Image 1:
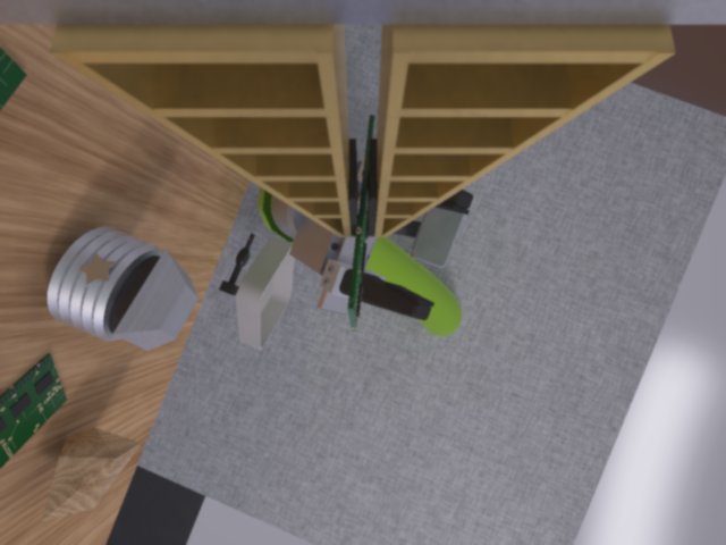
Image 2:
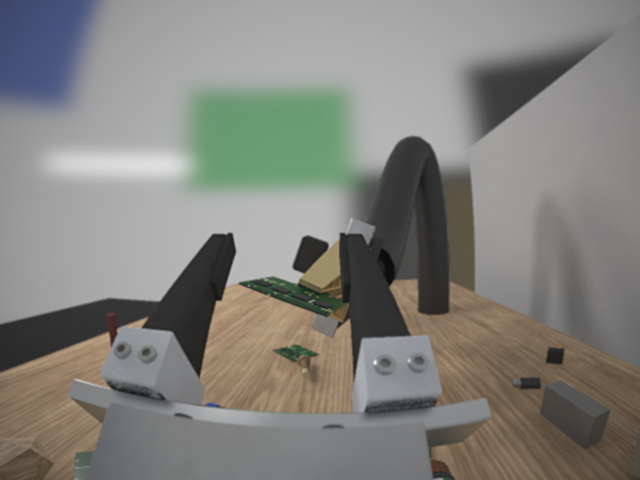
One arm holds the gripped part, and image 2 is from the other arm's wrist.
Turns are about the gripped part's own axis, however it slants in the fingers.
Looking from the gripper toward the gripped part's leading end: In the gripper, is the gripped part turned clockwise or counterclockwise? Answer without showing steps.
Clockwise
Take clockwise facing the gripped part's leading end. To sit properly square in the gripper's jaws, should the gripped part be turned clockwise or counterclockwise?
Clockwise
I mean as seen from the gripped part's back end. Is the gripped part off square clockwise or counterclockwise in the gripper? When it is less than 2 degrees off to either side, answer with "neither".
Clockwise
